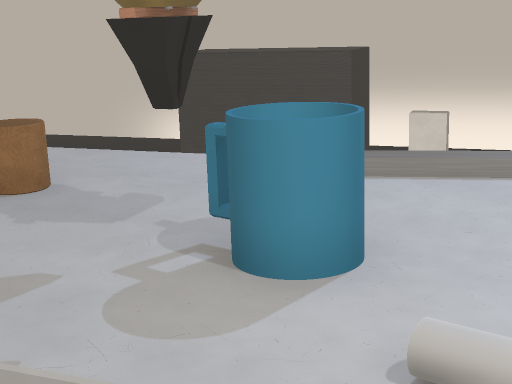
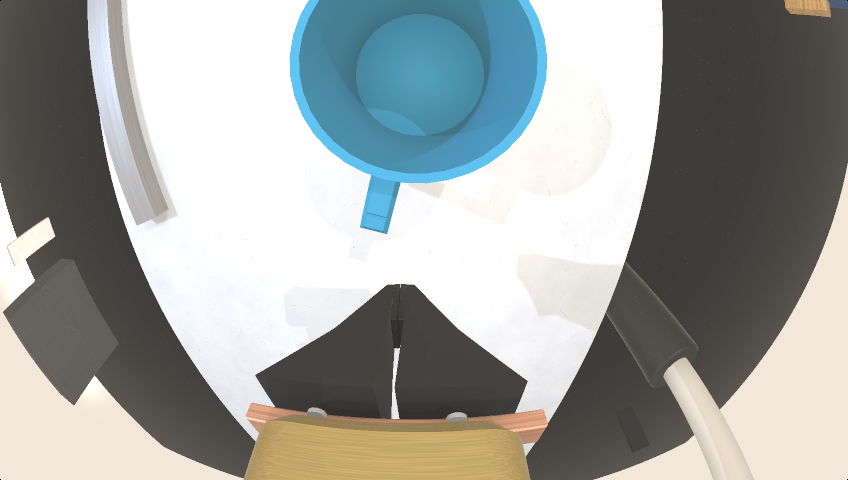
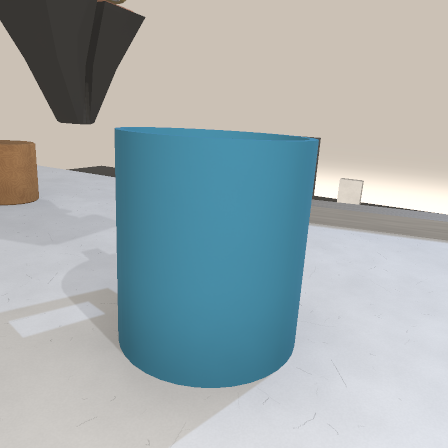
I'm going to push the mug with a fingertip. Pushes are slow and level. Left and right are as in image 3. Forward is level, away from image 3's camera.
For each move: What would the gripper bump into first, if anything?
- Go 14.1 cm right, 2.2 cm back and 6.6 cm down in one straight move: The mug
